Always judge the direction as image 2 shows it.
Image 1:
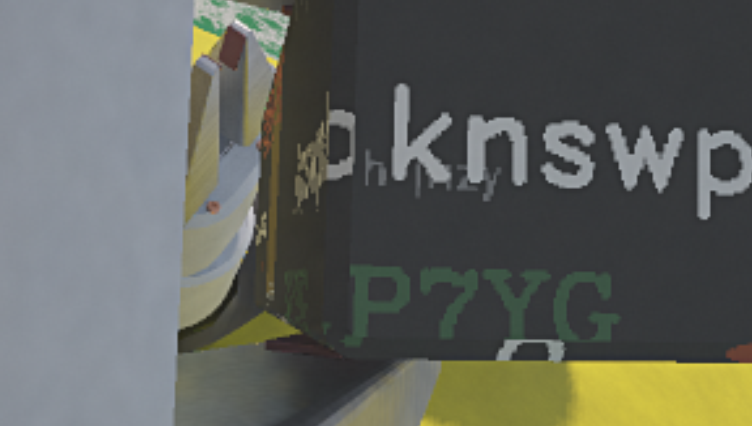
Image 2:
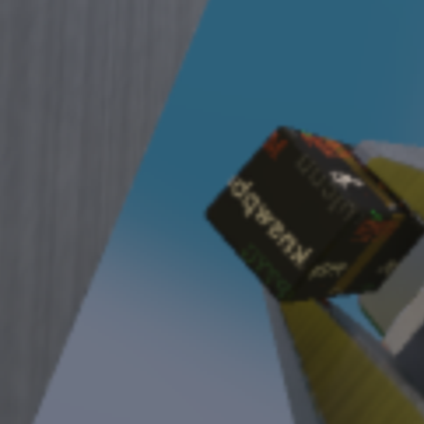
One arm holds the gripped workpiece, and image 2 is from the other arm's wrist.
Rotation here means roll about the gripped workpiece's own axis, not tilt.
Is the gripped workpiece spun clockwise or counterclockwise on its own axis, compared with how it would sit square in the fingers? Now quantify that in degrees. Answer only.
0°
